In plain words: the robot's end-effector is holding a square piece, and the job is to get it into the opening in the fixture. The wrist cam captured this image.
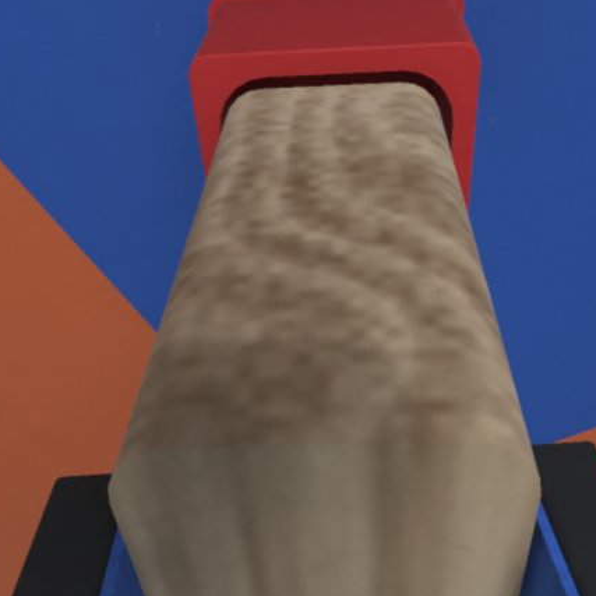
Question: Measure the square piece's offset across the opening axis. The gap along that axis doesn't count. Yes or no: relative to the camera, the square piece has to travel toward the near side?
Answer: No
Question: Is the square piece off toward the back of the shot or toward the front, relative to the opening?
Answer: Toward the front
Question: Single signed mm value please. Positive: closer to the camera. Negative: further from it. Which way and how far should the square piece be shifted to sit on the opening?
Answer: -2
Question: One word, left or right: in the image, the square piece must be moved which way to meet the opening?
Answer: right
